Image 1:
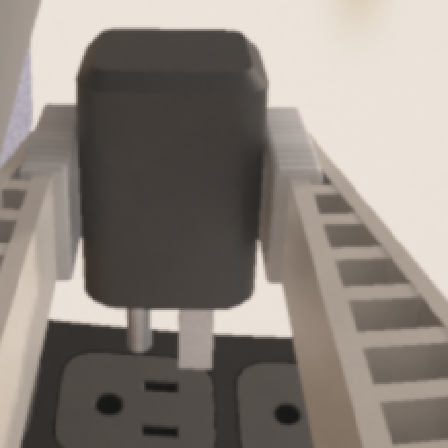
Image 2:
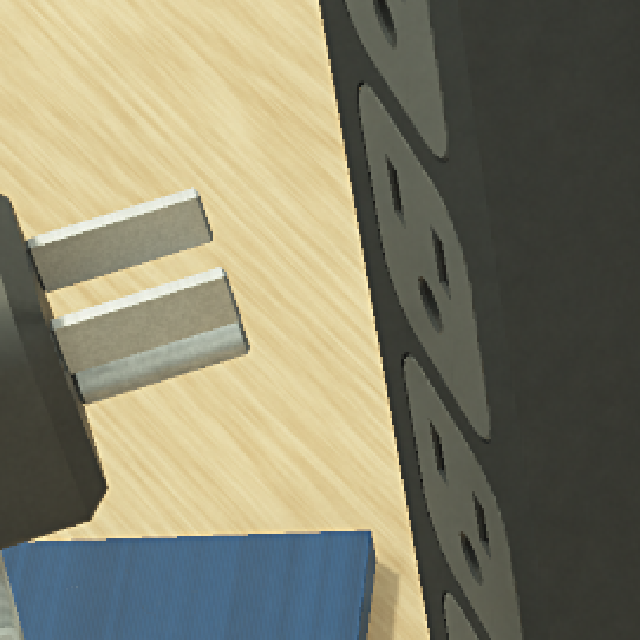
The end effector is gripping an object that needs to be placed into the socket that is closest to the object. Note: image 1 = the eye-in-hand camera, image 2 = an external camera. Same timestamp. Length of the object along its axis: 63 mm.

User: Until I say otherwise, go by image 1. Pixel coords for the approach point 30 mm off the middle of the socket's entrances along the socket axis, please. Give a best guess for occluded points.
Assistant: [146, 310]
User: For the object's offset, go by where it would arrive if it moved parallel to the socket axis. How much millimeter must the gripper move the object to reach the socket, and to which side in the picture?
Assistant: 5.1 mm to the left
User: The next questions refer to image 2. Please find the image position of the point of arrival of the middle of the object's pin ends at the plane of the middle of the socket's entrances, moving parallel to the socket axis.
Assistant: [417, 226]
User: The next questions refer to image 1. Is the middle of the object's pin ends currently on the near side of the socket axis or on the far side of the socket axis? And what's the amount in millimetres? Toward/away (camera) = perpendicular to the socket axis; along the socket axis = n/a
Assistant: Far side, 0.3 mm
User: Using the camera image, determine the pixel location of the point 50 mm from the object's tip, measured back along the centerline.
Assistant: [171, 118]
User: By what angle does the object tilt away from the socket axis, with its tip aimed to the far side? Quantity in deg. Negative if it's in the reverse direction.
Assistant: -7
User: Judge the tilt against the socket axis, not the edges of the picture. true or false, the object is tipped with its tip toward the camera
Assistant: true
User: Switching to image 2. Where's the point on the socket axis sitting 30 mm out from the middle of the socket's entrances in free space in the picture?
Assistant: [145, 358]
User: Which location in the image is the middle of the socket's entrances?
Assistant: [423, 263]
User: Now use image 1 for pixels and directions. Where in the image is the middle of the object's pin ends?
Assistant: [168, 346]
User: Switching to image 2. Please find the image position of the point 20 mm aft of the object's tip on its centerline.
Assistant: [36, 350]
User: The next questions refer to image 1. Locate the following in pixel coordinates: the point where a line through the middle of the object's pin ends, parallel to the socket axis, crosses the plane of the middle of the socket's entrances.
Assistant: [160, 407]
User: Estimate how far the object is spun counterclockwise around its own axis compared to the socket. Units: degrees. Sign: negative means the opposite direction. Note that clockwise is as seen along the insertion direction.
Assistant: 0
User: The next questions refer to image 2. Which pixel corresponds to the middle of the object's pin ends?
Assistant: [231, 289]
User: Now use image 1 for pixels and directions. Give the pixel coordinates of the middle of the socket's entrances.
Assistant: [136, 406]
